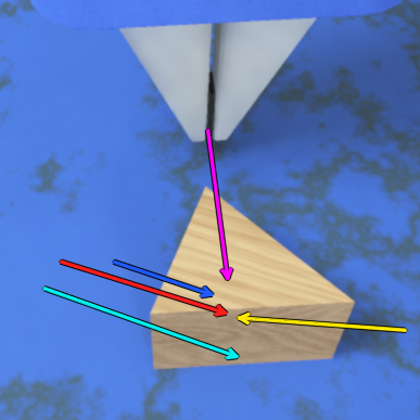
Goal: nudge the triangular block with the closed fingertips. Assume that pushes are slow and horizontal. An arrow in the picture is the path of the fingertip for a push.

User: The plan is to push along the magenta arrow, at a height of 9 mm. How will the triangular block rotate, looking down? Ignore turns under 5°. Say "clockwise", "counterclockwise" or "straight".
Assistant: counterclockwise
